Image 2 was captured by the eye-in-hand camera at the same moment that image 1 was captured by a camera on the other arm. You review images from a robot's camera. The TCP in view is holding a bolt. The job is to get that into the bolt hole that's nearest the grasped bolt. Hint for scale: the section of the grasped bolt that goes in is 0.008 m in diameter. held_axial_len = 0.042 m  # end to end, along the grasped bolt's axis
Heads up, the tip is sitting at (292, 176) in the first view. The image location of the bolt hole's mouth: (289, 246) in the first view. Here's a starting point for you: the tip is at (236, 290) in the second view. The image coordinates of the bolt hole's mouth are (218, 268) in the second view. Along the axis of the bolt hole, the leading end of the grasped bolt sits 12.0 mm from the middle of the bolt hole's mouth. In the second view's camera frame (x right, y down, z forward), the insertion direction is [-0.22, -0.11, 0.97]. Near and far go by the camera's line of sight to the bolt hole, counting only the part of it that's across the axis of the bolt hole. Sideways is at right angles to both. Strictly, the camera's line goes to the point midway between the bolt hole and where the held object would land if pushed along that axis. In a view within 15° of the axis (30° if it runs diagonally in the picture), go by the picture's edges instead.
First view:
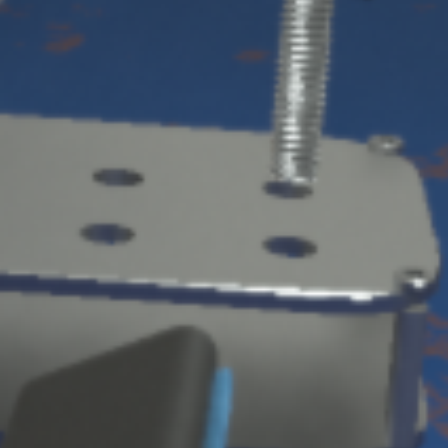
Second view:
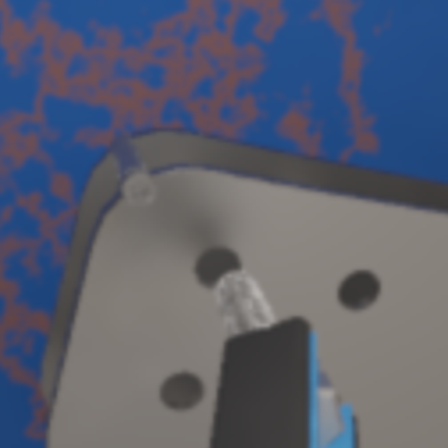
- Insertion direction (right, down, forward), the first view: [-0.07, 0.98, 0.21]
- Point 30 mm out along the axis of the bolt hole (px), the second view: (256, 343)
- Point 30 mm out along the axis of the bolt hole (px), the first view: (304, 63)
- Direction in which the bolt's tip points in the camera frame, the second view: [-0.20, -0.15, 0.97]
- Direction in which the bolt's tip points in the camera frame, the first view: [-0.08, 0.98, 0.17]
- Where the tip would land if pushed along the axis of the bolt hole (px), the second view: (222, 264)
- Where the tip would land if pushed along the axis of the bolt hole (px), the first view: (286, 248)
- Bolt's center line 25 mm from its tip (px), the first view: (306, 19)
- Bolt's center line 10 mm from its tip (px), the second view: (247, 317)

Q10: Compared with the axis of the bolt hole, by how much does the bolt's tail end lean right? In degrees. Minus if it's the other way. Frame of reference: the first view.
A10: 1

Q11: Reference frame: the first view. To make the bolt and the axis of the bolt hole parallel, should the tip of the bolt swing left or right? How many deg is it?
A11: Right, 1°
